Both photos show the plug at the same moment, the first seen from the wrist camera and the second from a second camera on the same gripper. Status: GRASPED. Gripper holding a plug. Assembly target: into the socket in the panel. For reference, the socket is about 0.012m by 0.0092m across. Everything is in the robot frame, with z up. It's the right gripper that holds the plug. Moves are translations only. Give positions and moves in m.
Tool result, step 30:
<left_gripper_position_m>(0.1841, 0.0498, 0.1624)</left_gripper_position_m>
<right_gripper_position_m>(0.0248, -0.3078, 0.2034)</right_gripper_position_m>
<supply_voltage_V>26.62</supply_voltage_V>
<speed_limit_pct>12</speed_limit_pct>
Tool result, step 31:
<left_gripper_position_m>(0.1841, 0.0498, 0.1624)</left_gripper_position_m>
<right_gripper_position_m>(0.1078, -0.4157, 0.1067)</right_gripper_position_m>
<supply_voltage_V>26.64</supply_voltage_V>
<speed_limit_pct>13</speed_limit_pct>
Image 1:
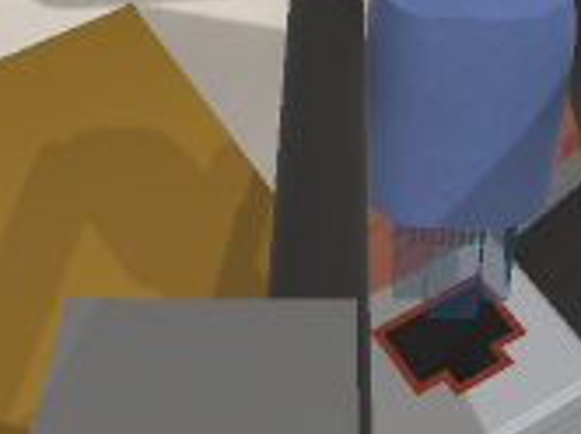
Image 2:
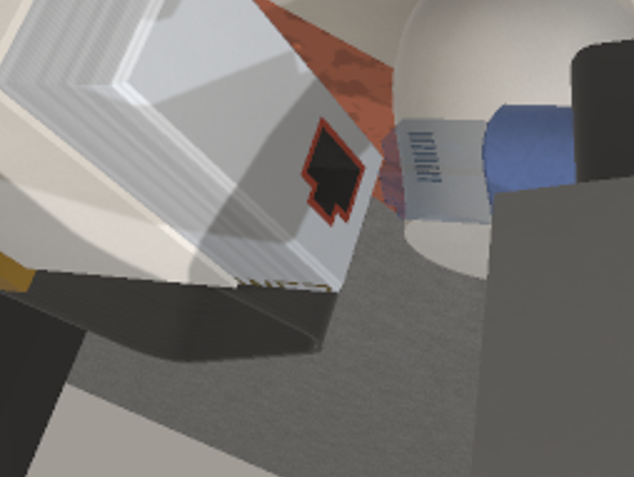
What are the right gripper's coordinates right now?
(0.1078, -0.4157, 0.1067)

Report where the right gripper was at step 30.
(0.0248, -0.3078, 0.2034)
